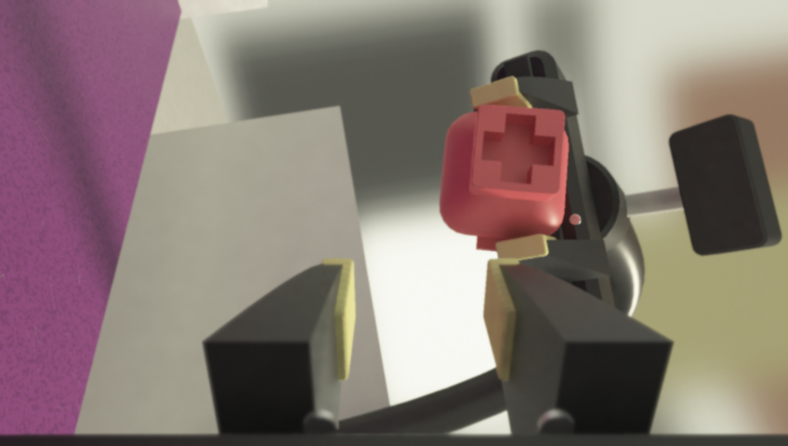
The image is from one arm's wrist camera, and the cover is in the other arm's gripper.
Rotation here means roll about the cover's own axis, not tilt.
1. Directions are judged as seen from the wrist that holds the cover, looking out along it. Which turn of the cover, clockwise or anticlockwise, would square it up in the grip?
clockwise

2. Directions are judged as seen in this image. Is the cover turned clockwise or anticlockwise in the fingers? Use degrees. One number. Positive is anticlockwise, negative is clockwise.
-14

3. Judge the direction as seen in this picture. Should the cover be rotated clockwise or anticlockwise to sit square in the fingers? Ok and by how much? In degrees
anticlockwise, 14°

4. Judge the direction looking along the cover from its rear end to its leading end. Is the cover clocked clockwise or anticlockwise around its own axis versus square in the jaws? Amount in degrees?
anticlockwise, 14°
